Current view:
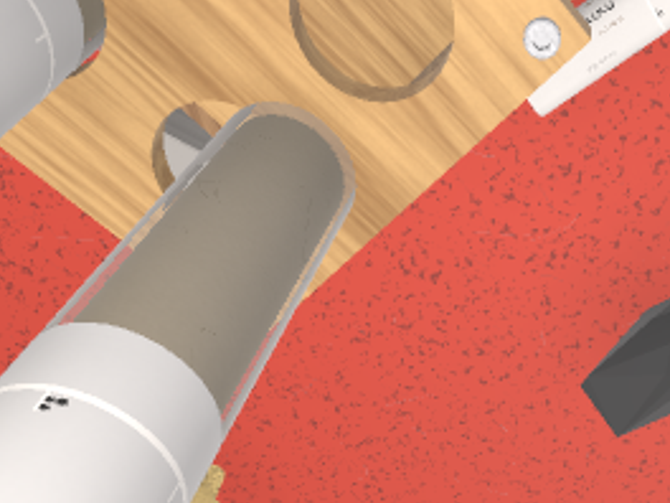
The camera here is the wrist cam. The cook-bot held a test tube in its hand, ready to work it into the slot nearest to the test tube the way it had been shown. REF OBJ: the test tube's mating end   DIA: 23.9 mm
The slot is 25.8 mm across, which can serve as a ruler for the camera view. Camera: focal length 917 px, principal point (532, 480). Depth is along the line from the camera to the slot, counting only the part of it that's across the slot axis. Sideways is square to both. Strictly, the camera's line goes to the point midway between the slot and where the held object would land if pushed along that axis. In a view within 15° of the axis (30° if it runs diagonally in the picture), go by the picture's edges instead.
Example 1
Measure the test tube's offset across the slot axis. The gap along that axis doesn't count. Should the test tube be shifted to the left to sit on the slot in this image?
Yes

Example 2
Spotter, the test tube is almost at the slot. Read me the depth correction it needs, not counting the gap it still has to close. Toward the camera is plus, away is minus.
-9.1 mm

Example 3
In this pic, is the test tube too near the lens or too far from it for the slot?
Too near

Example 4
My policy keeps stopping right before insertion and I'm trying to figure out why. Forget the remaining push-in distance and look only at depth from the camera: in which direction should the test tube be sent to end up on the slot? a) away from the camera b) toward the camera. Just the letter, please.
a

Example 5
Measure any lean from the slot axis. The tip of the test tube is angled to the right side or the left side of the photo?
It is angled to the right side.

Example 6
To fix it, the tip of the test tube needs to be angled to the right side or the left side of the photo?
It needs to be angled to the left side.

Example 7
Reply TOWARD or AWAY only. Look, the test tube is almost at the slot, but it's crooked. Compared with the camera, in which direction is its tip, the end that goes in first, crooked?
TOWARD

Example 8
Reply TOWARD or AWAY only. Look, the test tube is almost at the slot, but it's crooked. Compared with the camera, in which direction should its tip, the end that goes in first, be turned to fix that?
AWAY

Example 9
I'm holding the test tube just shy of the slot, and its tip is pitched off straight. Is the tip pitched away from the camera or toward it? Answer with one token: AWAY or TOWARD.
TOWARD
